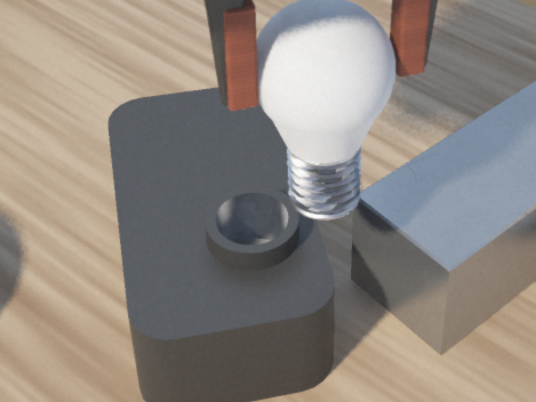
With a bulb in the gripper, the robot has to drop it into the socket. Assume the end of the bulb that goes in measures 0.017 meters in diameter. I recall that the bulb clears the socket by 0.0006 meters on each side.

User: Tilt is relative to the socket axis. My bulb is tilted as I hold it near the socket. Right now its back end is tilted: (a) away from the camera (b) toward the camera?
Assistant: a

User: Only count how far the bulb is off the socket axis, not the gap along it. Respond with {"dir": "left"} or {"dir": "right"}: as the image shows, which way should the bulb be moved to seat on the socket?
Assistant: {"dir": "left"}

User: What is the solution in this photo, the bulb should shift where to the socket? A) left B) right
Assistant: A

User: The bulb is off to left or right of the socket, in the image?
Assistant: Right

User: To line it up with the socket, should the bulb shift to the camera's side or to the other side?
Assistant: the other side

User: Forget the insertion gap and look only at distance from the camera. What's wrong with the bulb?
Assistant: Too close to the camera.
